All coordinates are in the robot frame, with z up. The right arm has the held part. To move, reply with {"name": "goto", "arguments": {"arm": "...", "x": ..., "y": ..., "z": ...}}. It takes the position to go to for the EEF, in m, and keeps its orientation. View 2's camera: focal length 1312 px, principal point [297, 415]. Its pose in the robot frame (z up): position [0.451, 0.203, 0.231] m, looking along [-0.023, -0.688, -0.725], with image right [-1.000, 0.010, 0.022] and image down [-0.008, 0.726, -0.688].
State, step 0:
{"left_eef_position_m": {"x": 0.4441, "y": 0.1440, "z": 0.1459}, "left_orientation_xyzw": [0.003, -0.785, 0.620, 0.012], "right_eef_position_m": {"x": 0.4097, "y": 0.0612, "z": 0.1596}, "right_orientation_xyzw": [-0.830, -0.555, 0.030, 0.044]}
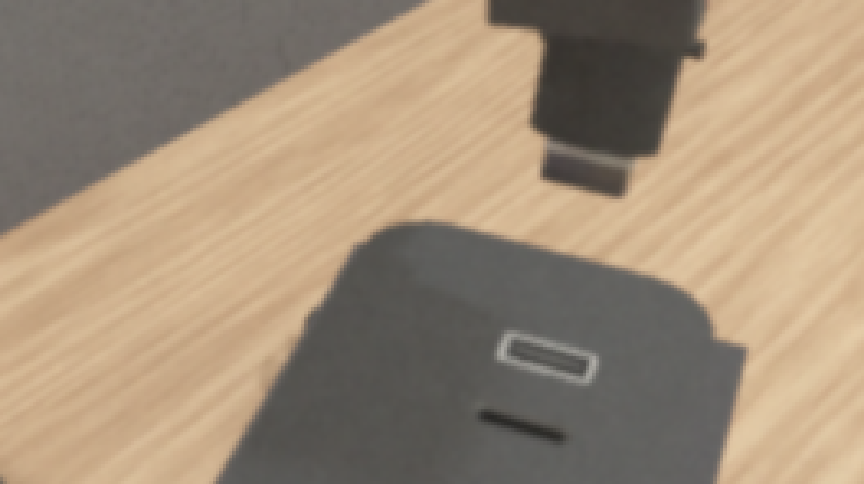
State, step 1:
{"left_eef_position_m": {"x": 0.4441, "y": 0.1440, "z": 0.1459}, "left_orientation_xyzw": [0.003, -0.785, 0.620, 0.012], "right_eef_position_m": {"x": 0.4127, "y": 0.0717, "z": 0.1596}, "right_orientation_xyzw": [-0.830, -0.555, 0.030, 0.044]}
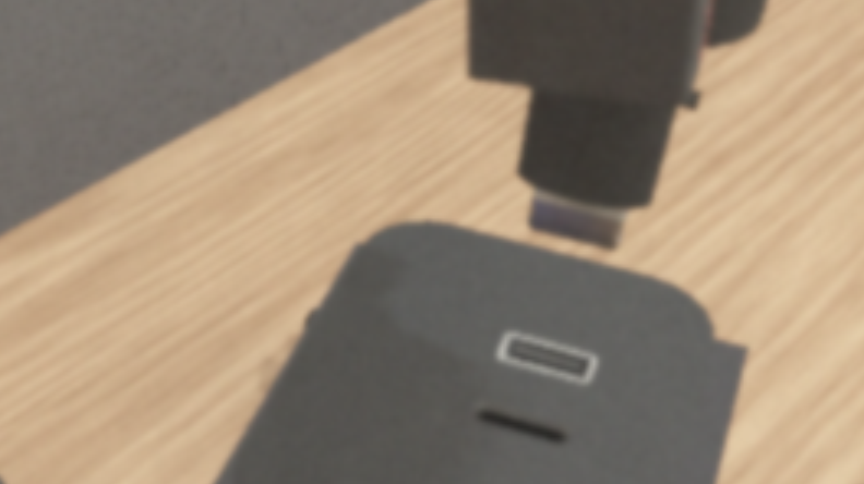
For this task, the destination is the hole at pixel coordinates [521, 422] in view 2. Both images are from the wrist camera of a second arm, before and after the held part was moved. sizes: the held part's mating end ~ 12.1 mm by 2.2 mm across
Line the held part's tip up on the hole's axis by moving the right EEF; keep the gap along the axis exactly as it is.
{"name": "goto", "arguments": {"arm": "right", "x": 0.4167, "y": 0.0809, "z": 0.1596}}
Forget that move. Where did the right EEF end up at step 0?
{"x": 0.4097, "y": 0.0612, "z": 0.1596}
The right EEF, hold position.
{"name": "goto", "arguments": {"arm": "right", "x": 0.4127, "y": 0.0717, "z": 0.1596}}
